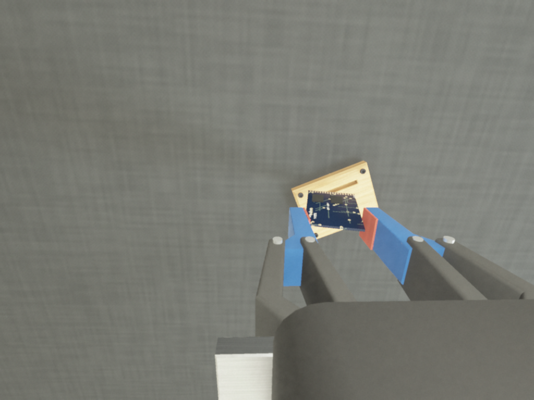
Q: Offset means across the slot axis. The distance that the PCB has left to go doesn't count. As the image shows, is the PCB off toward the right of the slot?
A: No

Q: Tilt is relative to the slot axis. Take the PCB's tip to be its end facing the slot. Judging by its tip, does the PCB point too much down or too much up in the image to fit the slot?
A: up

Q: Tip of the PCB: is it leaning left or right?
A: Right.

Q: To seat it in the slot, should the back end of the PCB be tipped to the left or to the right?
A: right

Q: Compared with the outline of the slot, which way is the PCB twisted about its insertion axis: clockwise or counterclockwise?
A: It's twisted clockwise.

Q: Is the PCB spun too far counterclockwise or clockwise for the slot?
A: Clockwise

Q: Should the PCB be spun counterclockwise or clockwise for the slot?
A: Counterclockwise
